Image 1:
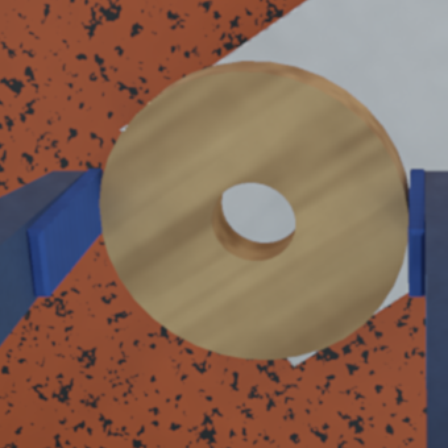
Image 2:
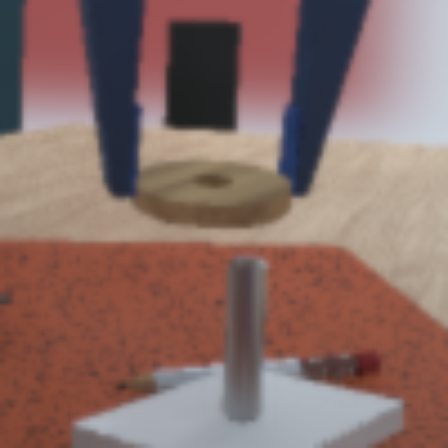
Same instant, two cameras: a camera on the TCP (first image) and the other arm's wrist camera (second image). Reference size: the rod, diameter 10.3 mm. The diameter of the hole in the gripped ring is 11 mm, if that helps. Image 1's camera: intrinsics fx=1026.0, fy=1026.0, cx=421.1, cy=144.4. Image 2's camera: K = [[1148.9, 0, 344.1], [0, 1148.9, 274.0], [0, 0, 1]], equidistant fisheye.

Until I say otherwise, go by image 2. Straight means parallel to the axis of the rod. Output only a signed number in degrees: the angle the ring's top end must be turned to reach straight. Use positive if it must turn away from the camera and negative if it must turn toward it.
9
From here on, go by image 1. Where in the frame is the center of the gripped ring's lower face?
(262, 205)
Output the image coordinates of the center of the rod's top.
(337, 212)
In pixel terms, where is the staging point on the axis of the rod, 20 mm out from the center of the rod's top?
(325, 247)
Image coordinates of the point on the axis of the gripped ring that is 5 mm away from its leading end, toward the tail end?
(255, 219)
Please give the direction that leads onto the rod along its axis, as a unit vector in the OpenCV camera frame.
[0.00, -0.16, 0.99]
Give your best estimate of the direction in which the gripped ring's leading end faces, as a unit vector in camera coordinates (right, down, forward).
[0.04, -0.32, 0.95]
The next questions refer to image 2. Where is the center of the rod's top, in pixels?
(247, 257)
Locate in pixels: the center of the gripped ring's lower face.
(210, 204)
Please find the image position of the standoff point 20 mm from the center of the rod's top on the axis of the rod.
(251, 180)
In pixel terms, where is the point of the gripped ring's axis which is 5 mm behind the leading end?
(211, 185)
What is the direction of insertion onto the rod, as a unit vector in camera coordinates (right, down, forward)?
[-0.06, 0.98, 0.19]
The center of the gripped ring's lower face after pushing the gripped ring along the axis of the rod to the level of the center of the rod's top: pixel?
(208, 255)
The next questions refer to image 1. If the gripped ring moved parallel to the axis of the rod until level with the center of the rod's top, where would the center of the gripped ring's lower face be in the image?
(276, 185)
